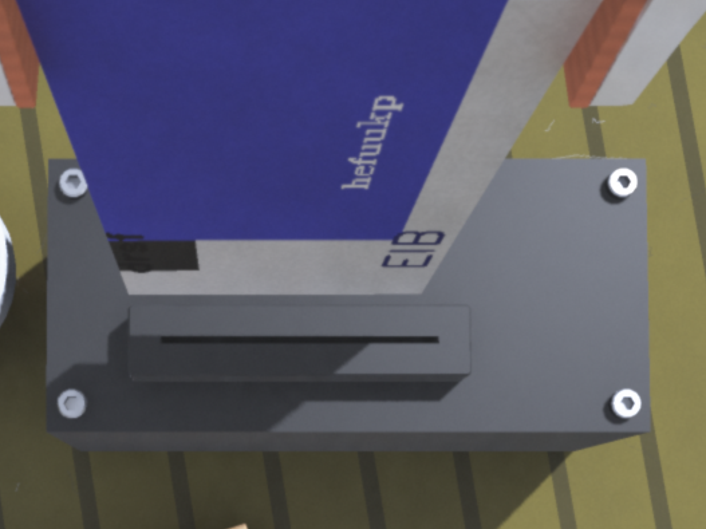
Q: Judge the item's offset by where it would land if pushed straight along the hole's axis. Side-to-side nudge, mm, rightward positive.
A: 6.7 mm
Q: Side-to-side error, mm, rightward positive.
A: -6.7 mm
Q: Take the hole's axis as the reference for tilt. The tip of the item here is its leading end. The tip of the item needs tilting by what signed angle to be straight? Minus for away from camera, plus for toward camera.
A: -3°
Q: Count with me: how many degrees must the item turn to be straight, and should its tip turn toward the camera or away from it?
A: 3 degrees, away from the camera.
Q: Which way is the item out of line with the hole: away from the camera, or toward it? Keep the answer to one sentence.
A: It is out of line away from the camera.
